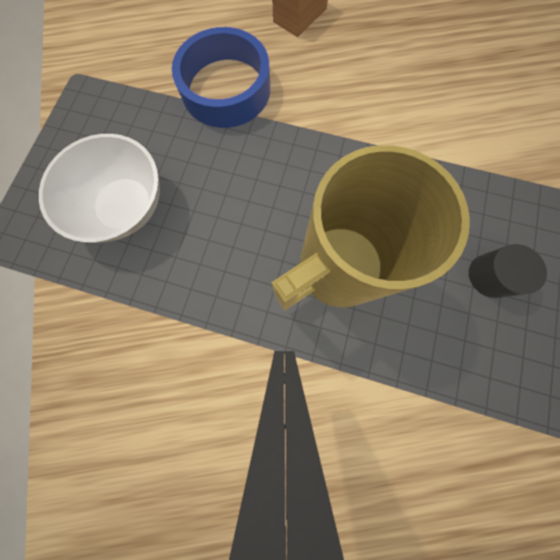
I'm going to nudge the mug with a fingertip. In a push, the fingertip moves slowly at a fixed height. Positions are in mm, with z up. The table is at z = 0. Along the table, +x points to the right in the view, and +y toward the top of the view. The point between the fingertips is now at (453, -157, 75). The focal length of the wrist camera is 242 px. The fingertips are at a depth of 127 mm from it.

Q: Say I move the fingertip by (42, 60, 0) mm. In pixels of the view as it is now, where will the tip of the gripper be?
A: (356, 246)

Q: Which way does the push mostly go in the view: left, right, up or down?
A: up

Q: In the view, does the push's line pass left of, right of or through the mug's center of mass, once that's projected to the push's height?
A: Through it

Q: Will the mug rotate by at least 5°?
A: No.

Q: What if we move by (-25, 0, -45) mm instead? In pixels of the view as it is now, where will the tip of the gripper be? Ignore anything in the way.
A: (248, 349)

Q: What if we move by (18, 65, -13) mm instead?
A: (312, 246)

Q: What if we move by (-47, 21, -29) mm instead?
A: (213, 318)

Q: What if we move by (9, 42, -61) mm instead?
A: (294, 292)

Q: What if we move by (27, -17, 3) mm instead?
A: (339, 394)

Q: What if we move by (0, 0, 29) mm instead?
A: (284, 365)

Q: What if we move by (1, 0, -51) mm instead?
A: (285, 348)

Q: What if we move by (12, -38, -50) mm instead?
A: (301, 405)
